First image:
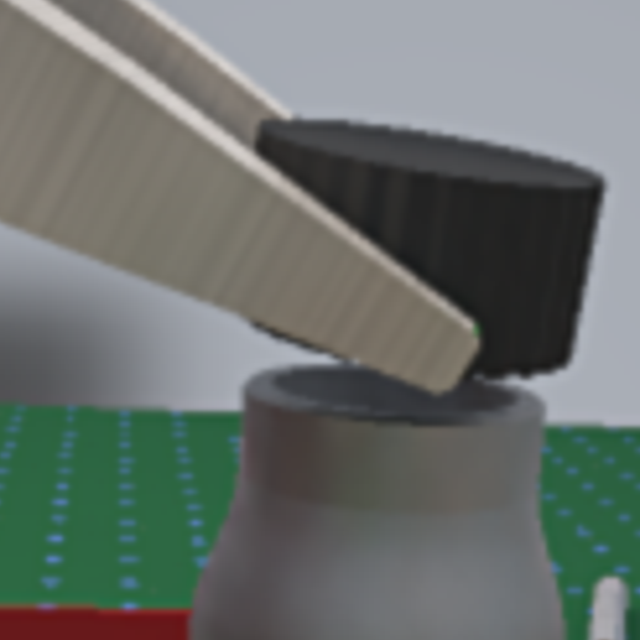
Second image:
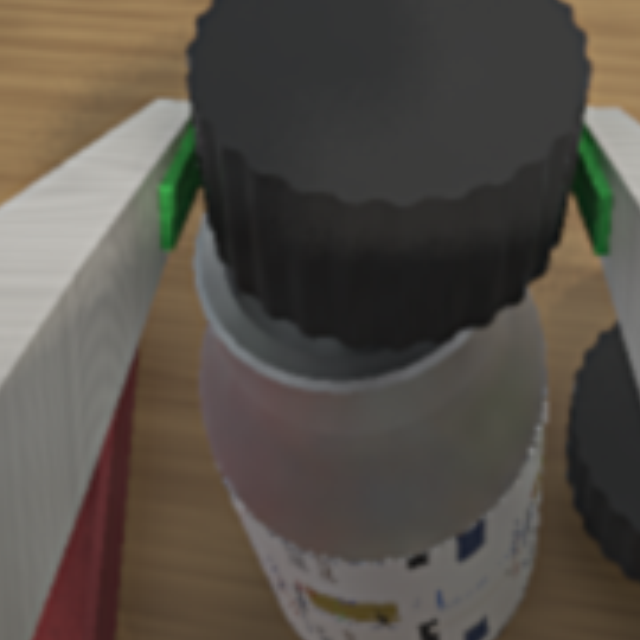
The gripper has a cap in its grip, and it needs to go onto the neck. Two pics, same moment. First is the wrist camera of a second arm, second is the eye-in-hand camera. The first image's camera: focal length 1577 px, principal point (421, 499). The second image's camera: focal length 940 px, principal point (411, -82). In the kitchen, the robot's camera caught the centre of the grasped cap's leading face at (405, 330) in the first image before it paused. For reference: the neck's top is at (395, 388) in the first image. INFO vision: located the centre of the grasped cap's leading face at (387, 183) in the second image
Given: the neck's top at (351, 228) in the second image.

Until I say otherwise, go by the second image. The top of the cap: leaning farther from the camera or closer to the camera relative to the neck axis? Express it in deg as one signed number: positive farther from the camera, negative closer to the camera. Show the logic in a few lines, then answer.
If it were straight, the cap would be seen about 36° from end-on
It's seen about 40° from end-on
Its top leans 40 - 36 = 4° farther from the camera, so its bottom points closer to the camera
Final answer: 4

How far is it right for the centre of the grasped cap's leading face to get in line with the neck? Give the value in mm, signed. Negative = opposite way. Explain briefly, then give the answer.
Bottom at (387, 183), neck at (351, 228)
Gap along the axis ≈ 11.2 mm
Pushed straight on, it lands at (392, 223)
Its miss has a component of 41.0 px right
Scale that way ≈ 6.0 px/mm
Offset = 41.0 / 6.0 = 6.8 mm
Final answer: -6.8
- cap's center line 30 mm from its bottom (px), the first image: (433, 151)
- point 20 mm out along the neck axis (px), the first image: (403, 273)
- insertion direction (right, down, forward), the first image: [-0.07, 0.97, 0.24]
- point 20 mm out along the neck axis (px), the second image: (338, 154)
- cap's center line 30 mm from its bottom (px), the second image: (390, 42)
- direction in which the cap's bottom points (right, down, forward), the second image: [-0.03, 0.83, 0.56]
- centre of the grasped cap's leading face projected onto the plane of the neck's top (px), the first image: (400, 395)

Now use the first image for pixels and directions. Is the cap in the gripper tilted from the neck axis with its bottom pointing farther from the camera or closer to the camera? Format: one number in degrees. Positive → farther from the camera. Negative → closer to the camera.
5
